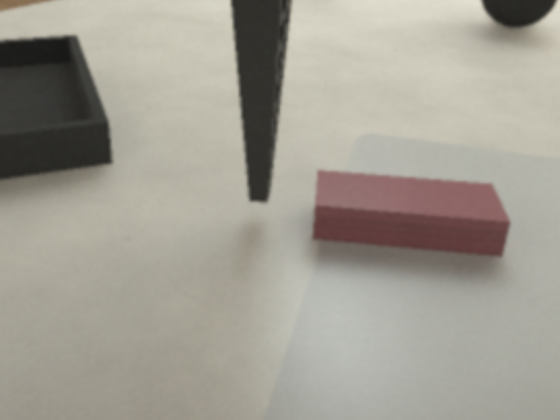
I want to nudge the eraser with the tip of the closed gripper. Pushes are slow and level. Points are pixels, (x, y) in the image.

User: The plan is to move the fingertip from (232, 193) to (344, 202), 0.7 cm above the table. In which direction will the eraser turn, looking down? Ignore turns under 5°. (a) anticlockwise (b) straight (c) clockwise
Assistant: b
